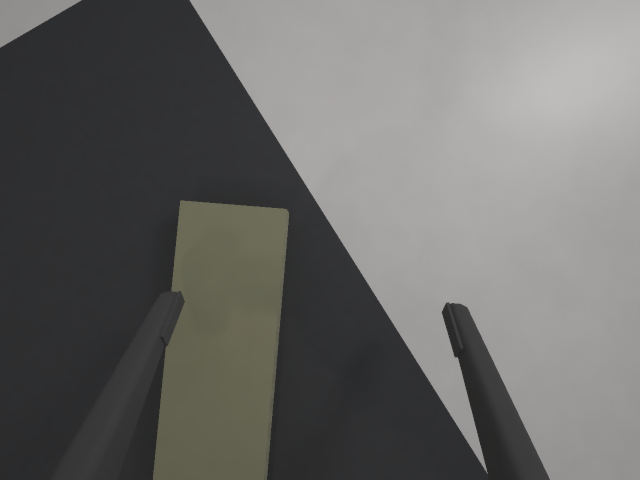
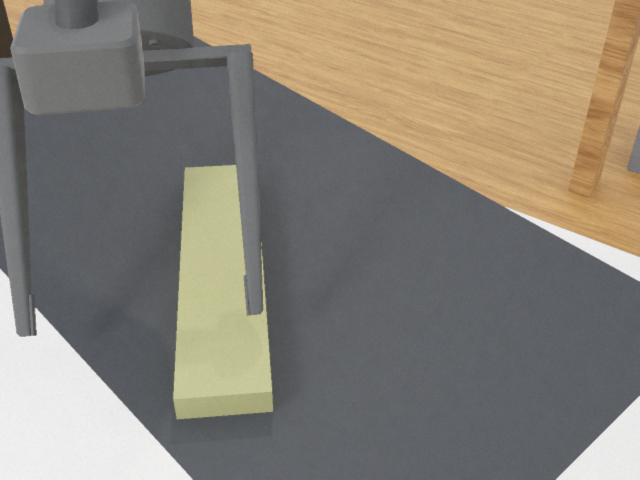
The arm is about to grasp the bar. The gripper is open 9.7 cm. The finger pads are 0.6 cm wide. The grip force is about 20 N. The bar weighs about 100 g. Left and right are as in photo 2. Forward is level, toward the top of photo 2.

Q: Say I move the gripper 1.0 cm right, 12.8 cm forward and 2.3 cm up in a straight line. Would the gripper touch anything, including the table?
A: No
